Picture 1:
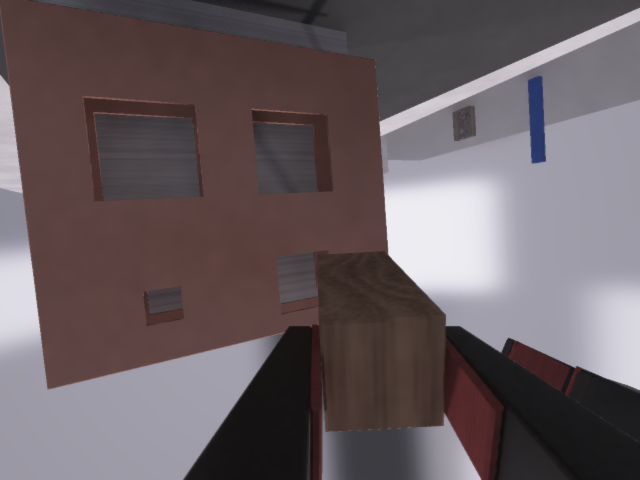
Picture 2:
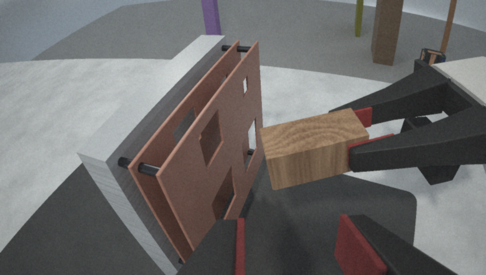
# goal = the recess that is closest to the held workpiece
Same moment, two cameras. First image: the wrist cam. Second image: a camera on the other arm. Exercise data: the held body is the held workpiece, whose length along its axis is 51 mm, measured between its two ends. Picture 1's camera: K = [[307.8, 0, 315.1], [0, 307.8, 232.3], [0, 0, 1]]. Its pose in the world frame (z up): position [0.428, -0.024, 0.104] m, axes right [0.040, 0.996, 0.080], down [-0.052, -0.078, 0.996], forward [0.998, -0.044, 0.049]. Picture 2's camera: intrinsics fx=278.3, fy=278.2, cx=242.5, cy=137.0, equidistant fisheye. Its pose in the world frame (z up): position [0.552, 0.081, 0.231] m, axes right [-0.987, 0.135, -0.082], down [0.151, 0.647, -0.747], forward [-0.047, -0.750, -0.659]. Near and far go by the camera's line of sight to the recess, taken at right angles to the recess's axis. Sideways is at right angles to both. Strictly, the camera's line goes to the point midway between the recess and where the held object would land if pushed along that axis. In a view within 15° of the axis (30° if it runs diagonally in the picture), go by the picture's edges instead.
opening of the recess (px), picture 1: (305, 281)
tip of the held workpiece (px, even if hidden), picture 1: (352, 284)
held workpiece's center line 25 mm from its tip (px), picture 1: (362, 315)
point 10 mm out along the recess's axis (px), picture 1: (315, 284)
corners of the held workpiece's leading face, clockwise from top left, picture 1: (318, 255), (382, 252), (384, 312), (322, 315)
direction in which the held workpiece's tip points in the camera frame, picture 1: [0.00, -0.17, 0.99]
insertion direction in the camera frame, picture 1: [-0.42, -0.01, 0.91]
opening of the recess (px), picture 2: (212, 139)
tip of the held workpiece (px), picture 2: (265, 159)
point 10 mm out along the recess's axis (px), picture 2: (229, 142)
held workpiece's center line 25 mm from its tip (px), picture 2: (312, 148)
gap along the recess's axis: 31.9 mm
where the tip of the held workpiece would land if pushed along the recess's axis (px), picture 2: (209, 148)
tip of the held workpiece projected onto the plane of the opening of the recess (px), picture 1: (314, 272)
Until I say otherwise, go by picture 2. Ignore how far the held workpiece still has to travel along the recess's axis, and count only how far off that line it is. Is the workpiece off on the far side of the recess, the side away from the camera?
No
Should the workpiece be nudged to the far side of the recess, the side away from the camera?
Yes
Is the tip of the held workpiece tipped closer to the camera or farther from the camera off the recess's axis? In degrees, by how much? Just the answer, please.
13° closer
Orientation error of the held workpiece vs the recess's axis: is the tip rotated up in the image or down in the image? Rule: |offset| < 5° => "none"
down
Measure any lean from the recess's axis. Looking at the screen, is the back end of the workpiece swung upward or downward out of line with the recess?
upward
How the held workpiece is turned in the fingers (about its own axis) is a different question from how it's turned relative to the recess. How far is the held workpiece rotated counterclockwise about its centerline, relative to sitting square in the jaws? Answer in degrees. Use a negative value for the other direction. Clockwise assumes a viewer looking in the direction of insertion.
+3
